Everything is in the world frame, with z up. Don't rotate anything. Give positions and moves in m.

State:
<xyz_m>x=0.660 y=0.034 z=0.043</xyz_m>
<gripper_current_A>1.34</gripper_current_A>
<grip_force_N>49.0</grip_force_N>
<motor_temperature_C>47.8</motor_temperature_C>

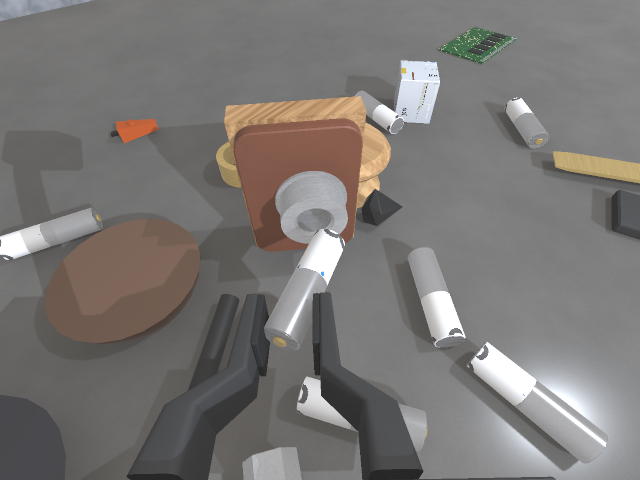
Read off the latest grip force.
49.0 N
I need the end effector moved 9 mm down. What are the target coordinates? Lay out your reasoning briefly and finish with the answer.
Now at x=0.660 y=0.034 z=0.043
Move by x=0.000 y=0.000 z=-0.009
x: 0.660 + 0.000 = 0.660
y: 0.034 + 0.000 = 0.034
z: 0.043 - 0.009 = 0.034
Final answer: x=0.660 y=0.034 z=0.034
